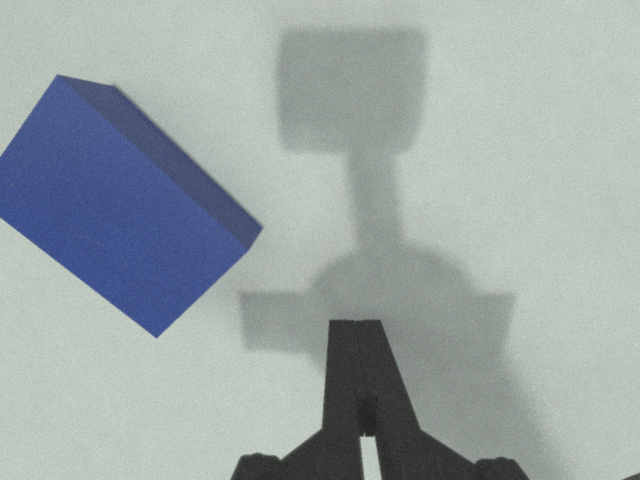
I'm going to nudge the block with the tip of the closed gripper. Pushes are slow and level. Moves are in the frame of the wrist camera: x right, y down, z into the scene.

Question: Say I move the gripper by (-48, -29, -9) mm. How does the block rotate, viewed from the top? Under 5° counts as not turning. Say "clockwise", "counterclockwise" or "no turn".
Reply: no turn
